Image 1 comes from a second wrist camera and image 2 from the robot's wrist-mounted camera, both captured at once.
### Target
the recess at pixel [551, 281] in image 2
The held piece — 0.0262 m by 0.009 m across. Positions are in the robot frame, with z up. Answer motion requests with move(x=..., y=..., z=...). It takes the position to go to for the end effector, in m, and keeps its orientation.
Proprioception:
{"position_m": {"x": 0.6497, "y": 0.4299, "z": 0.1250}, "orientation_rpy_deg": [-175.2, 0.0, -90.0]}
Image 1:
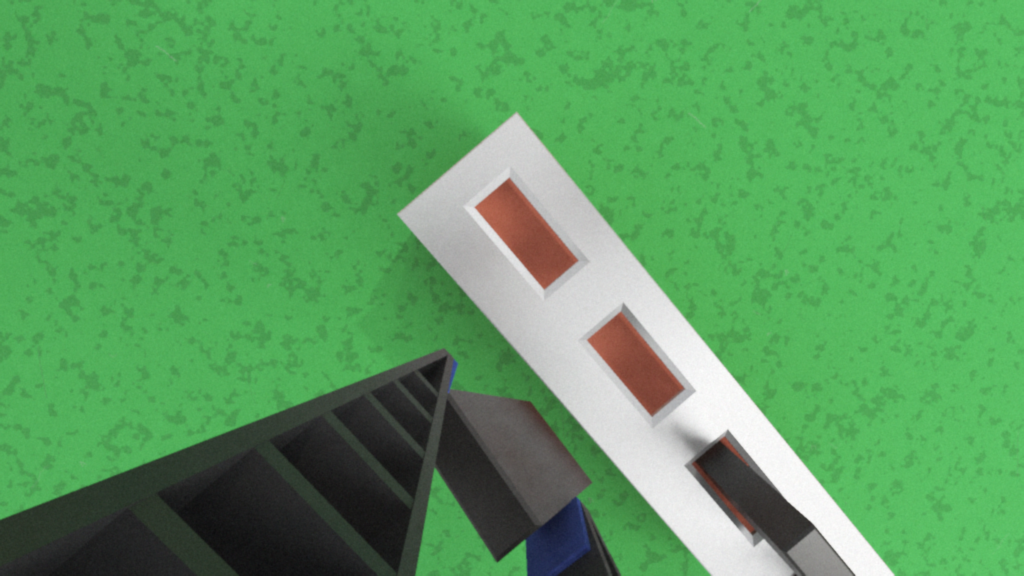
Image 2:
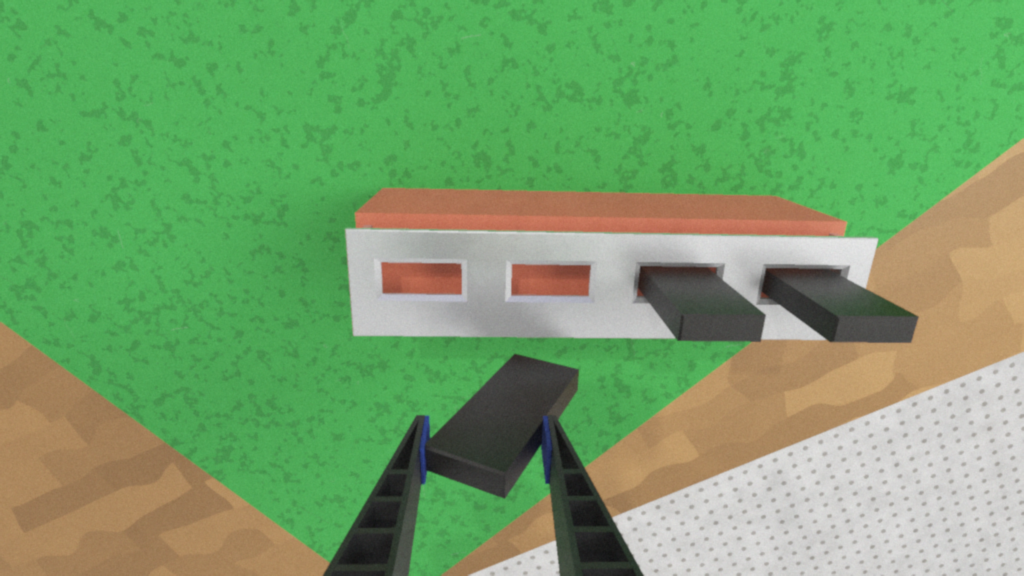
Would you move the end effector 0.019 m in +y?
move(x=0.6497, y=0.4489, z=0.1250)
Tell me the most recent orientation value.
[-175.2, 0.0, -90.0]
